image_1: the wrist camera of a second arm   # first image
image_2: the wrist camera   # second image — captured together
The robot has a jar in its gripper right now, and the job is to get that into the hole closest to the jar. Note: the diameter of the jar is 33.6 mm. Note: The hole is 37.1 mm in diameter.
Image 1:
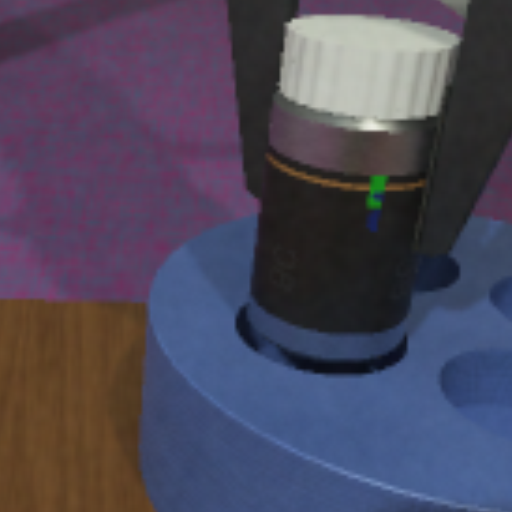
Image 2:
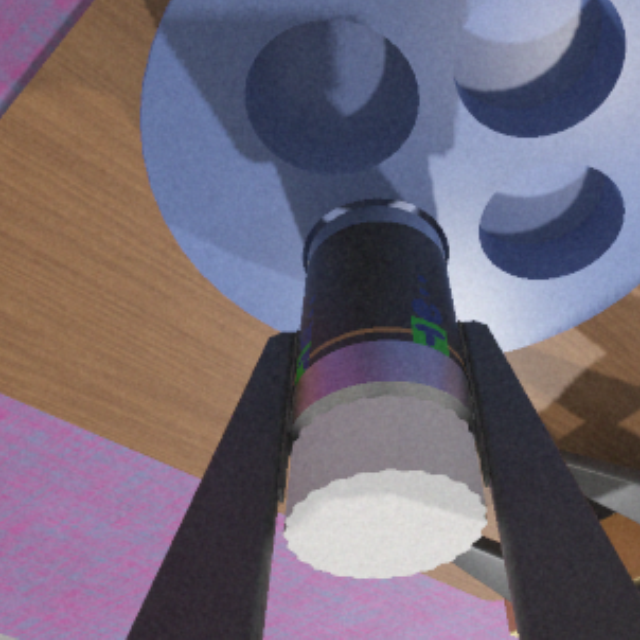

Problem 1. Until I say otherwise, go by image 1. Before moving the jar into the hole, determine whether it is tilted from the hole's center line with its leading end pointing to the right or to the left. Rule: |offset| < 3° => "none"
none
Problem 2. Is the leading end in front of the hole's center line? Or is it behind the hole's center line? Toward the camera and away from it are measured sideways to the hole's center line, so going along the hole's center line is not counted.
Behind
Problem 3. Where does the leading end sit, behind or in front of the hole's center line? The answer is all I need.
Behind
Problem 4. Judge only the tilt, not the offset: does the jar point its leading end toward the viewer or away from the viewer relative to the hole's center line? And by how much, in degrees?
0°
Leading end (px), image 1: (323, 327)
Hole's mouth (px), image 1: (320, 330)
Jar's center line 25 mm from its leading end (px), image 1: (341, 221)
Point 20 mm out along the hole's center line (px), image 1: (334, 245)
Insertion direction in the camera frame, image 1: [-0.05, 0.89, 0.46]
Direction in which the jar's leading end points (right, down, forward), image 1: [-0.05, 0.89, 0.46]
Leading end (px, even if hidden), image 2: (376, 254)
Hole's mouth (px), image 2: (376, 258)
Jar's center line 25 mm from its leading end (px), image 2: (379, 333)
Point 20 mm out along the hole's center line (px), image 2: (378, 319)
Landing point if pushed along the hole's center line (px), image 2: (376, 254)
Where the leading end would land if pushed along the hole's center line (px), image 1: (323, 327)
